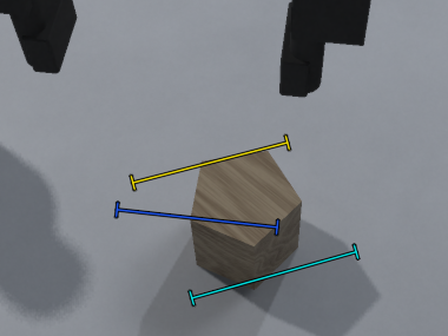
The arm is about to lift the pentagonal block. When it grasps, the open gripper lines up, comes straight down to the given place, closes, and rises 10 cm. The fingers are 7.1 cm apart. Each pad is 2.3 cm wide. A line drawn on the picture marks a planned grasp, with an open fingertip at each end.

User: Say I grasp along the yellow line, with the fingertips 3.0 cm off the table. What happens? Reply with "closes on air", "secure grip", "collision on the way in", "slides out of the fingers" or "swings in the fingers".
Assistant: secure grip
